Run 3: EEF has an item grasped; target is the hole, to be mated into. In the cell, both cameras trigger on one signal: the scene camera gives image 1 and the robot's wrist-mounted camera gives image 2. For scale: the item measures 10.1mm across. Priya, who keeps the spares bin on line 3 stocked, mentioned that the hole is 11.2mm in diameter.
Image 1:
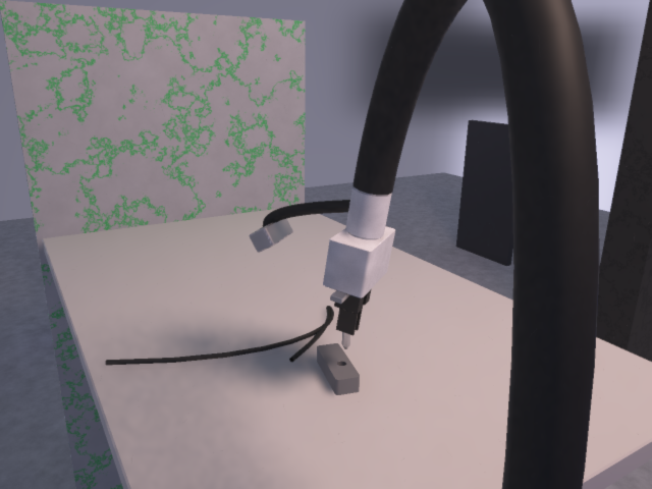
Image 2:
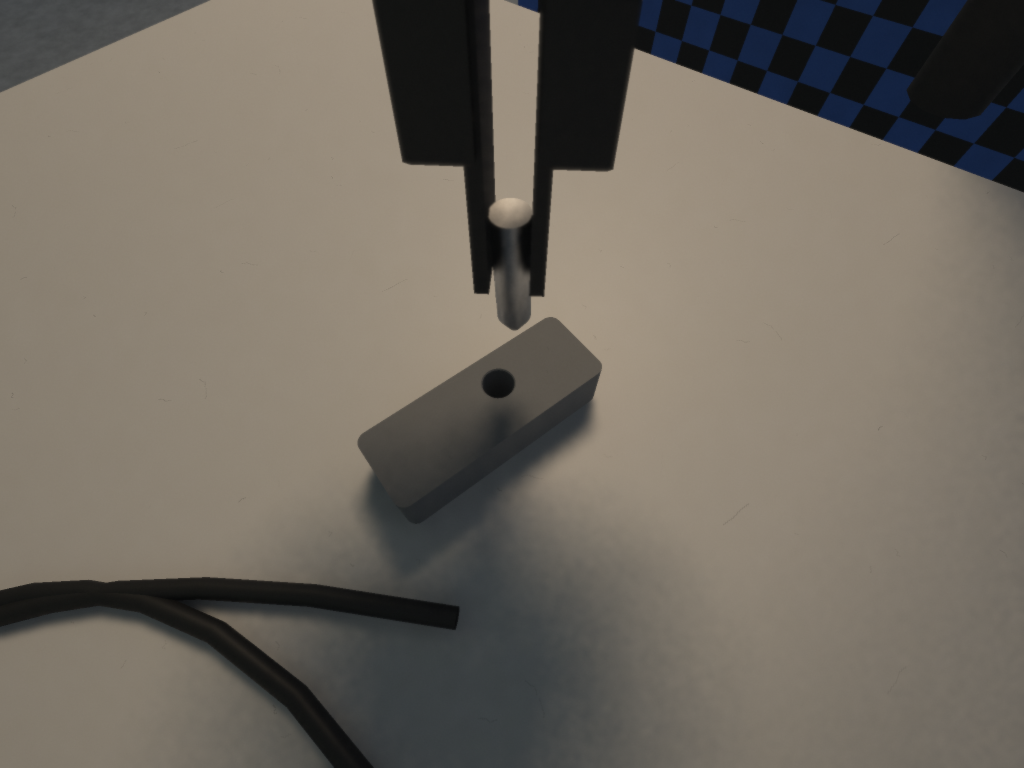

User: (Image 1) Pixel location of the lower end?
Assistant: (346, 348)

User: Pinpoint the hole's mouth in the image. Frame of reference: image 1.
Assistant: (341, 363)

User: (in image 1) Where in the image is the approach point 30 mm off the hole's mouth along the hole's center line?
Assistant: (342, 341)

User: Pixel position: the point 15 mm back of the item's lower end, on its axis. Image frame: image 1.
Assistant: (346, 337)

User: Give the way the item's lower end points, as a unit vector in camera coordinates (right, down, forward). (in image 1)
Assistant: [-0.02, 0.96, 0.29]

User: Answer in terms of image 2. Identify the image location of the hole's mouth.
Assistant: (498, 383)

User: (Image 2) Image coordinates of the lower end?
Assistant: (514, 325)

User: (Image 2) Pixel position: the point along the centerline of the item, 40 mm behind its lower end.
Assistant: (510, 225)

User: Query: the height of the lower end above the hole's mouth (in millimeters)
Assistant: 24.6 mm

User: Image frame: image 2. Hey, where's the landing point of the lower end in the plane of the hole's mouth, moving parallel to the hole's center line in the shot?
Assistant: (514, 367)

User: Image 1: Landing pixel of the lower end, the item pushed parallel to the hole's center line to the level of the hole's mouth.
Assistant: (345, 366)

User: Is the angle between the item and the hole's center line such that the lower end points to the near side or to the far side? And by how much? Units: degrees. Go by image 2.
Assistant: far side, 0.3 deg

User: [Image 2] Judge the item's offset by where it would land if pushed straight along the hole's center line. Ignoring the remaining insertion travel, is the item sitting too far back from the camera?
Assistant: Yes.

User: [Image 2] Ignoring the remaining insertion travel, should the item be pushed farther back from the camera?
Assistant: No.

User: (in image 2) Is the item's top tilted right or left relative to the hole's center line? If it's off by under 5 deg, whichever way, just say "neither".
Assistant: neither

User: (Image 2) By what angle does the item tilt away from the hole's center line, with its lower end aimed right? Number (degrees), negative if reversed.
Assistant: +1.1

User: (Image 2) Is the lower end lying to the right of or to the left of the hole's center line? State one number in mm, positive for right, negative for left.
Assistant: +6.0

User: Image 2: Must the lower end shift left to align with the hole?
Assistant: yes

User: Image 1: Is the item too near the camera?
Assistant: Yes

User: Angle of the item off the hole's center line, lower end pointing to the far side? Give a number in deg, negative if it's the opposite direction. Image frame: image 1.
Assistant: -1.2
